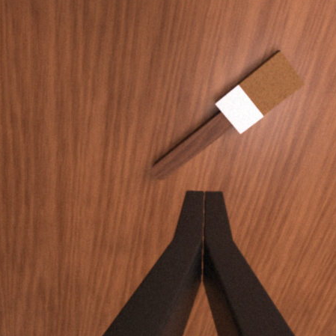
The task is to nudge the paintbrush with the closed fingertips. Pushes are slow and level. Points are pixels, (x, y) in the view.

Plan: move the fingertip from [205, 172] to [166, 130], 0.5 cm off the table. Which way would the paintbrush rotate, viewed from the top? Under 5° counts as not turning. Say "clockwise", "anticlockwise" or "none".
clockwise
